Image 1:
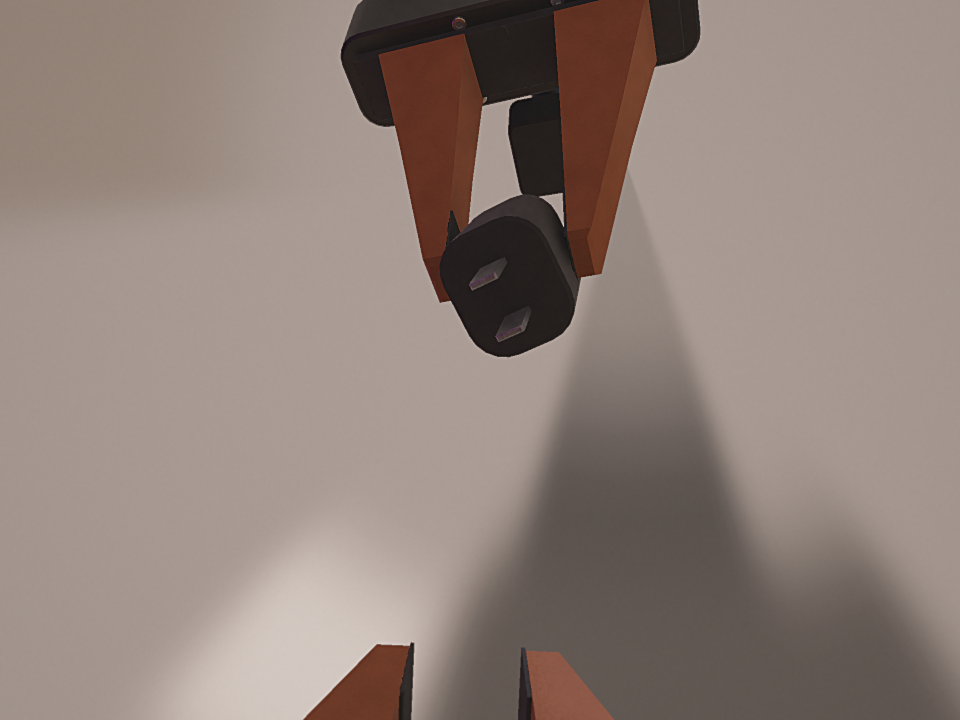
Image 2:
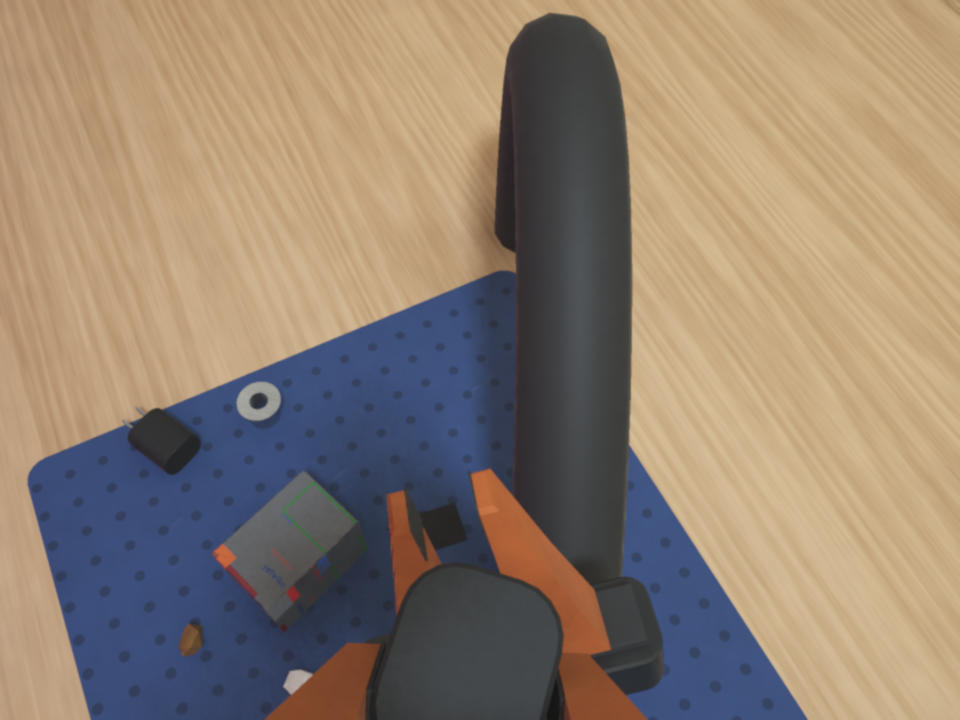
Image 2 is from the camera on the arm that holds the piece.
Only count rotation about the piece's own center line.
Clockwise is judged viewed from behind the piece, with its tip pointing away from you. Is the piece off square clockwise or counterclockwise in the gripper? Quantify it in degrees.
clockwise, 15°
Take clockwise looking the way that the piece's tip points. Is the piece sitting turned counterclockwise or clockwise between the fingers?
clockwise
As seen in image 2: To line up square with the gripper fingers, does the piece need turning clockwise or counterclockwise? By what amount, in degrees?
counterclockwise, 15°
